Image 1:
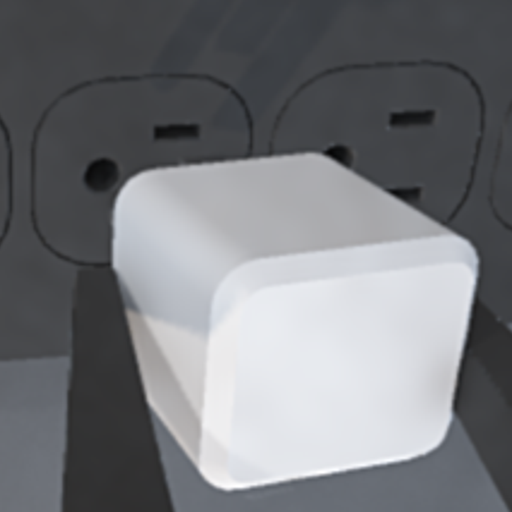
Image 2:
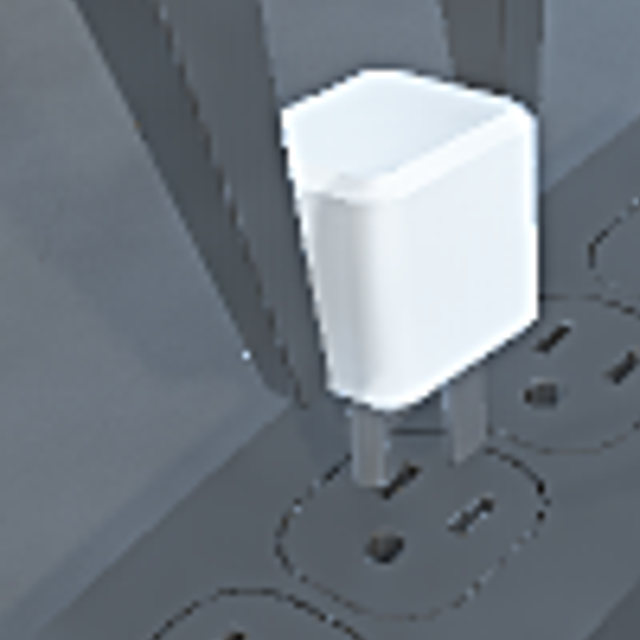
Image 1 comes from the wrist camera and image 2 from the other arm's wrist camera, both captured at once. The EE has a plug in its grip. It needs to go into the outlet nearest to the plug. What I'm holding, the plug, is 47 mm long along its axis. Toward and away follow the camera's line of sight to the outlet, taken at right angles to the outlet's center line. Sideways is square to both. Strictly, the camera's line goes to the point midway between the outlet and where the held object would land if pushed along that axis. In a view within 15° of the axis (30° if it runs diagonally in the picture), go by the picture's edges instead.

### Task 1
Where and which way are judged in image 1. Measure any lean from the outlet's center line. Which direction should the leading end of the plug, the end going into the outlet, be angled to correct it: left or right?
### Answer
right
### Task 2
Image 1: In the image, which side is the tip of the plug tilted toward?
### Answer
Left
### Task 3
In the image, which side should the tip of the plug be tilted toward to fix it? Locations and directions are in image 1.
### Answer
Right
